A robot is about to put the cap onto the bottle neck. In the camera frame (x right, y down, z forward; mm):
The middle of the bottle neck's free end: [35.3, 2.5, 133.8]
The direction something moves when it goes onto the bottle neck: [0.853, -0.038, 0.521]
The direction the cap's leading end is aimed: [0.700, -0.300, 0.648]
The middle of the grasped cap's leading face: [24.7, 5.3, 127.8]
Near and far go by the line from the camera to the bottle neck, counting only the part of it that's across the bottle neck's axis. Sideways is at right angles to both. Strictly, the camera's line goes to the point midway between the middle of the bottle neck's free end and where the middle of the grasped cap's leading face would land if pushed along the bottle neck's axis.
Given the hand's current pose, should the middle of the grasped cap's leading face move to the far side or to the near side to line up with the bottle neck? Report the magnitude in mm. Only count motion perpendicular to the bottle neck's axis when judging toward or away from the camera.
Near side, 0.6 mm
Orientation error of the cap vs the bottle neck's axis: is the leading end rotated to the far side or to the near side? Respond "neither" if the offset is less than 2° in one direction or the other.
Far side
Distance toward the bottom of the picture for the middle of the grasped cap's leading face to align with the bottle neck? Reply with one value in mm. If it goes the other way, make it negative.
-2.3
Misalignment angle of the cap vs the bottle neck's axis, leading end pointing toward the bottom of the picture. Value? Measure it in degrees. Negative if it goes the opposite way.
-16
